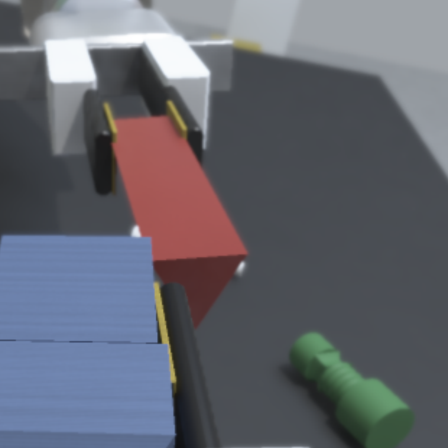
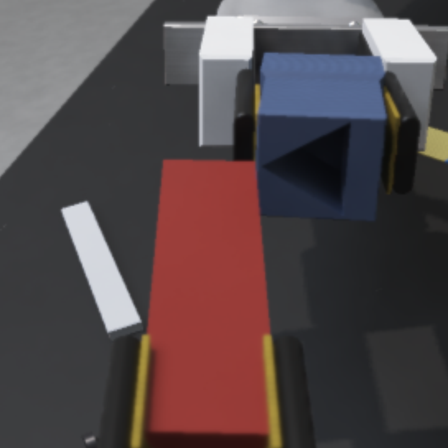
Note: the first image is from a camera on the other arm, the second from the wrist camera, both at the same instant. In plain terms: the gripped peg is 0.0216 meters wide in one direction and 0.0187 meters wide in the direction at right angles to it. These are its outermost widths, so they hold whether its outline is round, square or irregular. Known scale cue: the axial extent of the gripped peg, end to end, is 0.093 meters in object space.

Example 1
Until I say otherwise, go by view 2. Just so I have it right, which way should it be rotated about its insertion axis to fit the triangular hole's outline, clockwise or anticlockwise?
Anticlockwise

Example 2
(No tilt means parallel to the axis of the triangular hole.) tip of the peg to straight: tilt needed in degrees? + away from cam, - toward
+6°

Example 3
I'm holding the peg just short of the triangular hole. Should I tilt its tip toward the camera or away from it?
Away from the camera.

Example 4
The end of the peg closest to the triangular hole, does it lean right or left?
It leans left.

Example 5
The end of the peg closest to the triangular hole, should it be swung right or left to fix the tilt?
It should be swung right.

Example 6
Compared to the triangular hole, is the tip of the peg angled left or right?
Left.

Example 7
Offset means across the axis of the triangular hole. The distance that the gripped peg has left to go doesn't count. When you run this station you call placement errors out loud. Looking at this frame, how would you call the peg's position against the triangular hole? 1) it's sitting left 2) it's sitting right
1

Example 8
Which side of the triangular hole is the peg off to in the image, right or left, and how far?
Left, 25.5 mm

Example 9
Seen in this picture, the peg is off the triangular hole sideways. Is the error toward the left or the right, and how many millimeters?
Toward the left, 25.5 mm

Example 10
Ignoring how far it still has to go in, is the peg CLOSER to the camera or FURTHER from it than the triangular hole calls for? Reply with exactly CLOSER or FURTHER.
FURTHER

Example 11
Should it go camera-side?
Yes.

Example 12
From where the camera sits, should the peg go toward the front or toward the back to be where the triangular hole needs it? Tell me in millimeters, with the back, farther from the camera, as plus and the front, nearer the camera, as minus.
-6.0 mm
